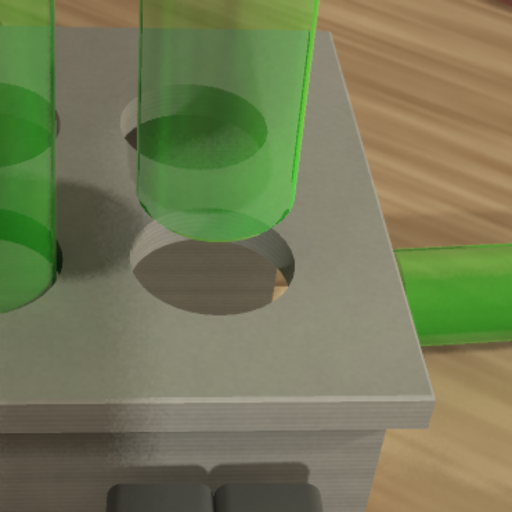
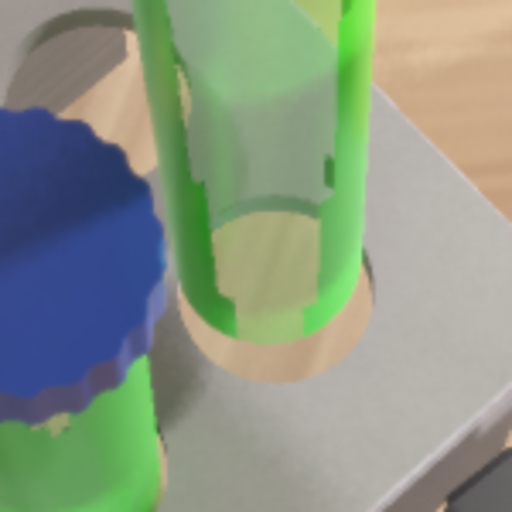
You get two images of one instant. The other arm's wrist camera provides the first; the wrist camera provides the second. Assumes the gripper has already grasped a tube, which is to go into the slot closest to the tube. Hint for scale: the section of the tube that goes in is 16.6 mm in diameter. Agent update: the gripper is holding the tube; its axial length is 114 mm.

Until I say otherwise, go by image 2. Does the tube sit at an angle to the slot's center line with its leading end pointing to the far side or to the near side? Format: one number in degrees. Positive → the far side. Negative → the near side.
0
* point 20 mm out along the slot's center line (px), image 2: (279,218)
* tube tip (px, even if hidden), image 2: (267,257)
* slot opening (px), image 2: (276,288)
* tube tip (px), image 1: (214,197)
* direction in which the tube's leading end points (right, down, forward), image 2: [0.03, 0.30, 0.95]
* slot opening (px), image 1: (212,259)
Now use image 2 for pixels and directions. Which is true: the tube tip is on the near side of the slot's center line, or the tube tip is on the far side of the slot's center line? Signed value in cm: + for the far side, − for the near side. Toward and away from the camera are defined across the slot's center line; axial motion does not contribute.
0.0
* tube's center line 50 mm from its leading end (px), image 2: (256,47)
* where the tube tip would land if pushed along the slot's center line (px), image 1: (209,253)
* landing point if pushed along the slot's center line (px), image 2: (266,283)
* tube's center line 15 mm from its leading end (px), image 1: (223,71)
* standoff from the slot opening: 0.8 cm
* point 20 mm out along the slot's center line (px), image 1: (228,101)
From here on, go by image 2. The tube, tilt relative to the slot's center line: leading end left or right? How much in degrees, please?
right, 1°
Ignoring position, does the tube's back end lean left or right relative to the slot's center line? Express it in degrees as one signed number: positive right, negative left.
-1
